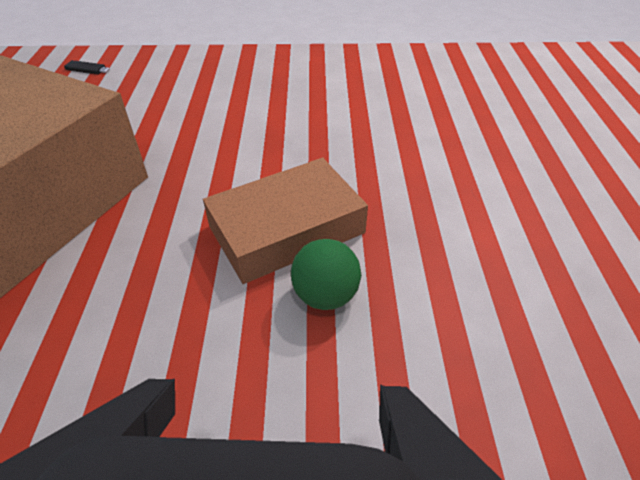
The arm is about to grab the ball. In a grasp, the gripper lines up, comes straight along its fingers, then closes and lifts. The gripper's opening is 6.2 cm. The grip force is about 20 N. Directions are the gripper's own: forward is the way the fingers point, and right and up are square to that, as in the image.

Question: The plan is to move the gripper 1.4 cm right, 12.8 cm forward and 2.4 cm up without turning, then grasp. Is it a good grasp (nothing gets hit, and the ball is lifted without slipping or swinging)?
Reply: Yes

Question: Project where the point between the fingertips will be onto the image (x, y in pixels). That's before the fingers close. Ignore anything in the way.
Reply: [328, 258]

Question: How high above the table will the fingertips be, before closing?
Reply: 3.0 cm

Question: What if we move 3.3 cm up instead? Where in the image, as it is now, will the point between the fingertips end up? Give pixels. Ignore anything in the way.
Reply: [277, 292]

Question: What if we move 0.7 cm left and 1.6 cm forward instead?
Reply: [262, 377]

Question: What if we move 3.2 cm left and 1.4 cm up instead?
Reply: [171, 352]

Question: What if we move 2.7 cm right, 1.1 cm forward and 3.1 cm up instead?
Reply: [365, 292]
